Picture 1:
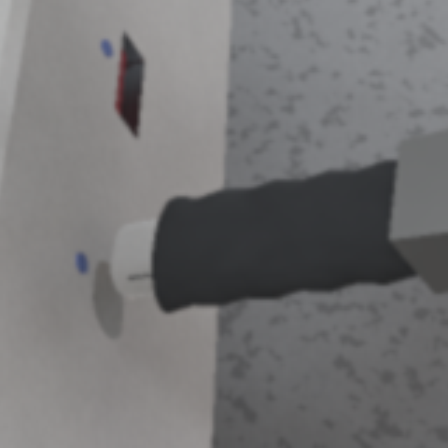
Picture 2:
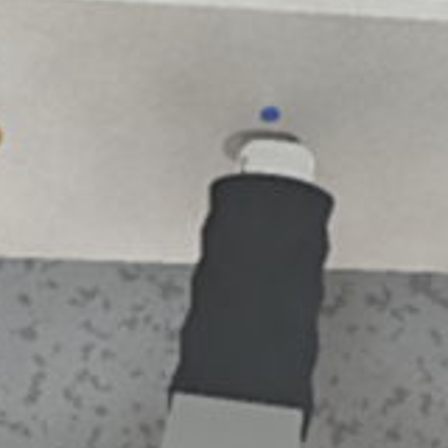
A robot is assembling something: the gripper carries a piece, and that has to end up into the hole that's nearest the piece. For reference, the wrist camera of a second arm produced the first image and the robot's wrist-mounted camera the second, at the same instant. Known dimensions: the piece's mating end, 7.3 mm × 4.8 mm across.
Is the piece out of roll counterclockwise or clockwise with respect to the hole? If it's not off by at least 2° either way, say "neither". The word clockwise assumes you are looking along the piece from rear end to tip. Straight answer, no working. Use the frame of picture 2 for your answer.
counterclockwise
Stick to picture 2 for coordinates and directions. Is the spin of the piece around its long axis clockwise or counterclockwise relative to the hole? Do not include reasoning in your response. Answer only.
counterclockwise
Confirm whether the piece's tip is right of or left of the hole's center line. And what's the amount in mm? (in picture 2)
right, 1.5 mm
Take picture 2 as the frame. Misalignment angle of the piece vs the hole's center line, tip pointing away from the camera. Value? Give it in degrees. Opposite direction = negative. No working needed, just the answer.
4
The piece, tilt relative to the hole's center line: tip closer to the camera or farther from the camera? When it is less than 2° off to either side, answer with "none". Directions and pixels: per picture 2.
farther
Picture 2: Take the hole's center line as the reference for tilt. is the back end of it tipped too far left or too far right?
left
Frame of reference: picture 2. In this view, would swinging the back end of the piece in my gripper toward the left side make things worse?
Yes
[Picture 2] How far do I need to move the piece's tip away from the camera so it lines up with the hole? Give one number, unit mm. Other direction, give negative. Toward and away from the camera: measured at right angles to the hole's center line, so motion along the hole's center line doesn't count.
3.2
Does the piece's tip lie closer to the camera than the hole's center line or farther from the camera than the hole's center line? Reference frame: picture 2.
closer
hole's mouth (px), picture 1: (108, 299)
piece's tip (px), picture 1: (126, 261)
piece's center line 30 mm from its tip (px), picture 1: (423, 215)
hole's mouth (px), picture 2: (262, 148)
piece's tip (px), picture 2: (277, 156)
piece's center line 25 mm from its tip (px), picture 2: (243, 379)
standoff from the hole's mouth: 3.7 mm
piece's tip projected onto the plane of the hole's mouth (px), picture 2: (275, 127)
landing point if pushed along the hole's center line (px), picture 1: (92, 270)
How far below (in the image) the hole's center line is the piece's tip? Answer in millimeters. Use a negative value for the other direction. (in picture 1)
-3.1
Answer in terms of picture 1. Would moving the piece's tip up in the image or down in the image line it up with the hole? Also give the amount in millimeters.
down, 3.1 mm
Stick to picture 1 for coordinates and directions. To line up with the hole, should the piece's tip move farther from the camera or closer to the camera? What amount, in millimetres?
farther, 1.8 mm
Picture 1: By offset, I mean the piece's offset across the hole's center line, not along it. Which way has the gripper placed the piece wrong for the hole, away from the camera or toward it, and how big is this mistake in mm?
Toward the camera, 1.8 mm.
